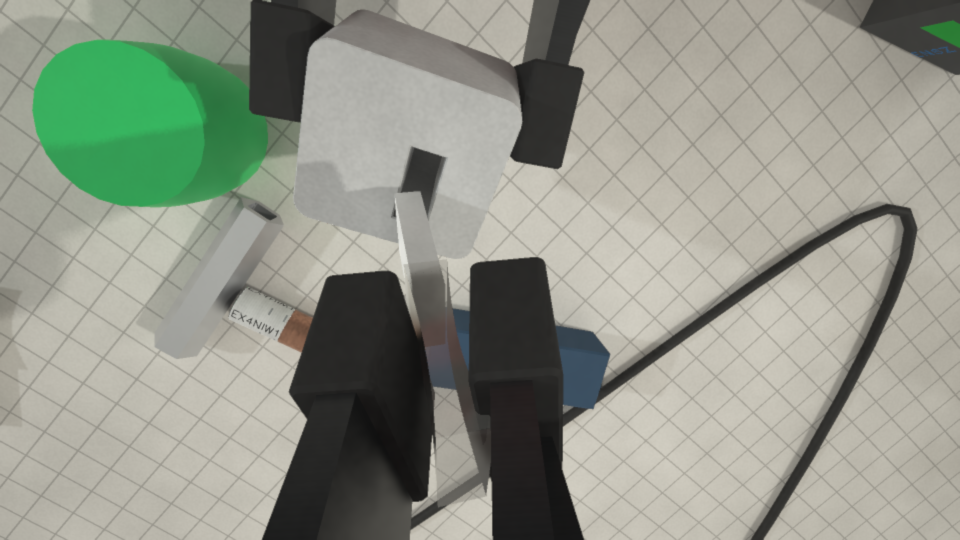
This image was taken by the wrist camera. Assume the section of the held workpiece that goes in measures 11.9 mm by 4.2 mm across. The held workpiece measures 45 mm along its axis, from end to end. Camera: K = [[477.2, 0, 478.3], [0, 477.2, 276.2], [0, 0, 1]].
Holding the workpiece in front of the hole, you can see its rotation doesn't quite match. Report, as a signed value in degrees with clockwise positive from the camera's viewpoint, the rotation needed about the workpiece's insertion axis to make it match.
+16.3 degrees
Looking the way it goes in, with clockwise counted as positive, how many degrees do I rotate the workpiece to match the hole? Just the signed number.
+16.3
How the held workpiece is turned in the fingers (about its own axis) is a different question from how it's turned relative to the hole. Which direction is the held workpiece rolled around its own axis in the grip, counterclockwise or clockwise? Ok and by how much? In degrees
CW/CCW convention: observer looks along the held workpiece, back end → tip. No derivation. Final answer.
9.6° clockwise
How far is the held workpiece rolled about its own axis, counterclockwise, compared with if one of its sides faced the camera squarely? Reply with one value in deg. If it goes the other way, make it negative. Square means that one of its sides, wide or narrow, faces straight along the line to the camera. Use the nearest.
-7.1
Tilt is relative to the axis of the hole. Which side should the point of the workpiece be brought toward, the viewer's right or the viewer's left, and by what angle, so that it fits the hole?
The viewer's right, 15.9°
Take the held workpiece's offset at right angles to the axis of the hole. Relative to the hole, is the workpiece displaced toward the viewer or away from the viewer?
Away from the viewer
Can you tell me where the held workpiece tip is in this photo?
[408, 220]
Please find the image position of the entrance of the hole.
[418, 189]
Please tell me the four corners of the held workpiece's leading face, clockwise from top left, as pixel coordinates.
[394, 193], [419, 191], [421, 244], [399, 247]
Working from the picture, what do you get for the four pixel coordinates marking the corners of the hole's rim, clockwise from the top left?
[410, 146], [446, 158], [425, 226], [392, 217]
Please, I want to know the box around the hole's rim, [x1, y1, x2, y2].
[392, 146, 446, 226]
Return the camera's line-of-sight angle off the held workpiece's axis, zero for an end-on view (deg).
36.1
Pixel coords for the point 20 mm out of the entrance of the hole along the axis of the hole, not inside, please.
[399, 259]
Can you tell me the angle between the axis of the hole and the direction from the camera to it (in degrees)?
28.9
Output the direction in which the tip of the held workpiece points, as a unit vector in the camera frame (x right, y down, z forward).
[-0.23, -0.66, 0.71]
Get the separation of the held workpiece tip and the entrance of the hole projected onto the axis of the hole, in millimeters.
1.1
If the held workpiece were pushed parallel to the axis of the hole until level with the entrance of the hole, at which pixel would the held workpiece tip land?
[409, 217]
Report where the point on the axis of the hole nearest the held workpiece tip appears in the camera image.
[417, 192]
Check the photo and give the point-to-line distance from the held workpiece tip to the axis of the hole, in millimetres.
5.7
